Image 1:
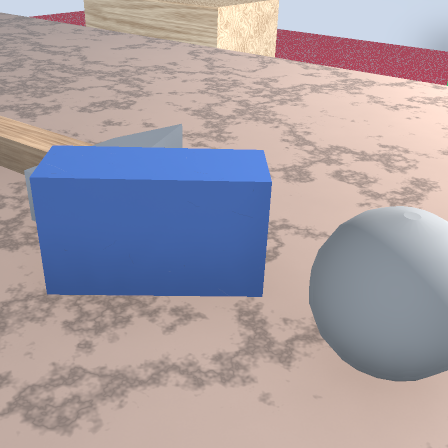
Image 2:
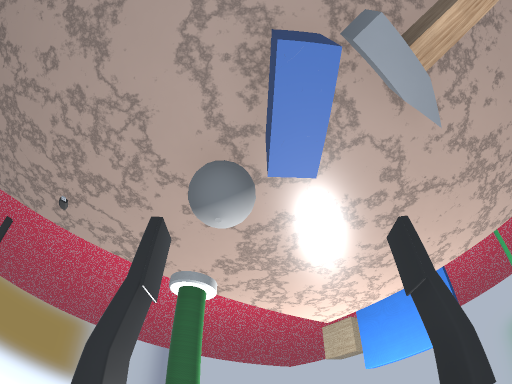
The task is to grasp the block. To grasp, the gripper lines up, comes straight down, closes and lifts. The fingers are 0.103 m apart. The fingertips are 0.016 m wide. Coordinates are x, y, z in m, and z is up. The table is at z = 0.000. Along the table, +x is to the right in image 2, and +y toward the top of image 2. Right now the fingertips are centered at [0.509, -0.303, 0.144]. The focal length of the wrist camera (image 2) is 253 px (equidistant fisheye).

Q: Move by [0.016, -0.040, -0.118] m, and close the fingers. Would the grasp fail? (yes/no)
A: no

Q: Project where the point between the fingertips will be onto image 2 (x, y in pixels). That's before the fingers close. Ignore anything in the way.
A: [288, 153]

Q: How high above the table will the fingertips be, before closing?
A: 0.026 m

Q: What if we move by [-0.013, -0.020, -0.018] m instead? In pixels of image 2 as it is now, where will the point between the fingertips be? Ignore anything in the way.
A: [255, 226]

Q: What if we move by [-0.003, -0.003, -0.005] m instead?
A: [276, 227]

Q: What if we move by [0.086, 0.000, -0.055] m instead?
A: [404, 160]

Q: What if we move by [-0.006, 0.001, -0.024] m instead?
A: [269, 189]

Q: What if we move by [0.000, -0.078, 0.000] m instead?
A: [274, 301]

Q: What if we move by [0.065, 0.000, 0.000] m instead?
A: [414, 225]

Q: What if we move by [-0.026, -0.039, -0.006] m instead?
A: [232, 264]

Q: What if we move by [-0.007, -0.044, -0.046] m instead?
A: [263, 217]
